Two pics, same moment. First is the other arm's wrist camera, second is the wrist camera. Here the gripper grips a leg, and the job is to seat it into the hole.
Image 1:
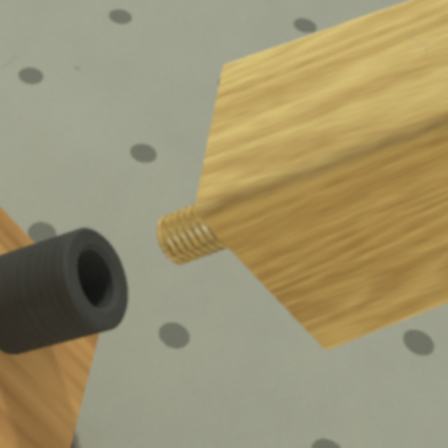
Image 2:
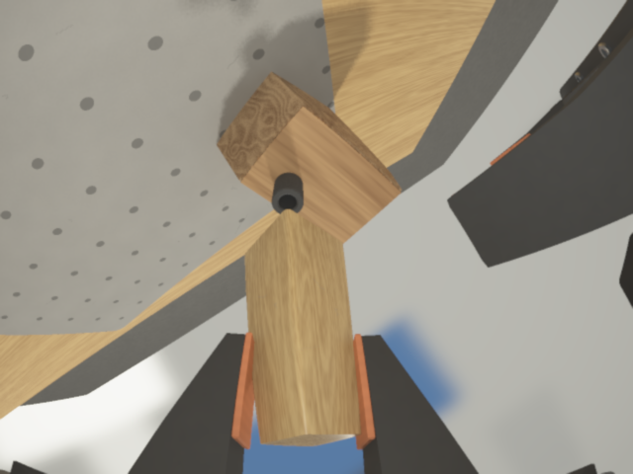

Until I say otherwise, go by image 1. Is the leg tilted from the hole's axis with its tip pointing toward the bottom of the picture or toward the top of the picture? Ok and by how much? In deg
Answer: down, 3°

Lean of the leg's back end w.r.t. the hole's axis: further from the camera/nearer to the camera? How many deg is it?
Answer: nearer, 3°

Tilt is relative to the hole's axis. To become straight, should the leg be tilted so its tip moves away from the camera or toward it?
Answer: It should be tilted so its tip moves toward the camera.

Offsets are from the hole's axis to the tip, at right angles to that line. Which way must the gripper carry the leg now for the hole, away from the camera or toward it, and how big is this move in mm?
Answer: Away from the camera, 2 mm.

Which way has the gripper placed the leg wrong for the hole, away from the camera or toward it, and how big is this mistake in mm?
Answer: Toward the camera, 2 mm.
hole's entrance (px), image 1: [98, 277]
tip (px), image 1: [171, 240]
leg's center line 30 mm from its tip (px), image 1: [416, 149]
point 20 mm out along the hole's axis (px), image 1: [242, 234]
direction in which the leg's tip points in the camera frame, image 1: [-0.70, 0.38, 0.60]
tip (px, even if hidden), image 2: [291, 223]
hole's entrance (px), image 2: [287, 203]
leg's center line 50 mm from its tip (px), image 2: [301, 354]
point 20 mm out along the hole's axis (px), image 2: [285, 234]
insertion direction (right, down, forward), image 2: [-0.06, -0.60, 0.79]
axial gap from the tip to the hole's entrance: 12 mm
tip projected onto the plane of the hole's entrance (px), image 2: [292, 206]
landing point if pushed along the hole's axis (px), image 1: [87, 266]

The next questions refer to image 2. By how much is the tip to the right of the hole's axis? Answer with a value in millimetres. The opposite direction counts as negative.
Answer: 2

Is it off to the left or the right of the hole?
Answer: right

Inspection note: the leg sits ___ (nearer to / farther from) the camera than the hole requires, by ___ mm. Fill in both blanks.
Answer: Farther from, 1 mm
